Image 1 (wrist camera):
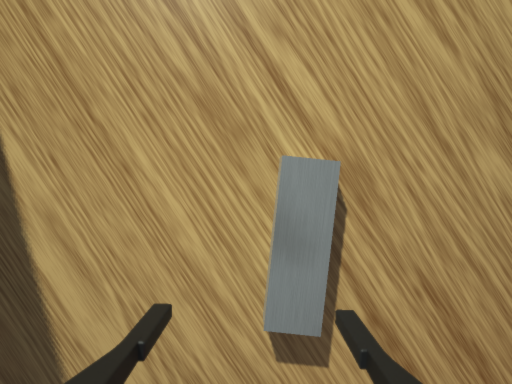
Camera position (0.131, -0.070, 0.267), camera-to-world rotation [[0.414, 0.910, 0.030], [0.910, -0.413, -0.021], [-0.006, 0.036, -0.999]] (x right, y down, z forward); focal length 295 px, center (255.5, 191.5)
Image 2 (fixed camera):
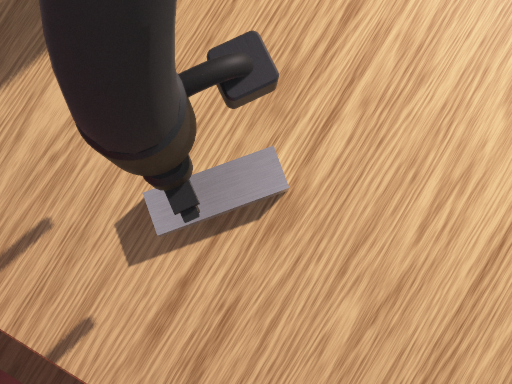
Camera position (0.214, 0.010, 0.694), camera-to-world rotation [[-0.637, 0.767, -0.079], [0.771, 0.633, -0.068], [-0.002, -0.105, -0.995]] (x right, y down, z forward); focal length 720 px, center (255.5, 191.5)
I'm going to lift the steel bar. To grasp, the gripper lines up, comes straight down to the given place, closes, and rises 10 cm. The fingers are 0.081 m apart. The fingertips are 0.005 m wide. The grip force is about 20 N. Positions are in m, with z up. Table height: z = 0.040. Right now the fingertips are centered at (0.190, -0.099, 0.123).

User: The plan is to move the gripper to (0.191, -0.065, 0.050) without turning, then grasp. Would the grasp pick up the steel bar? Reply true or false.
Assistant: true
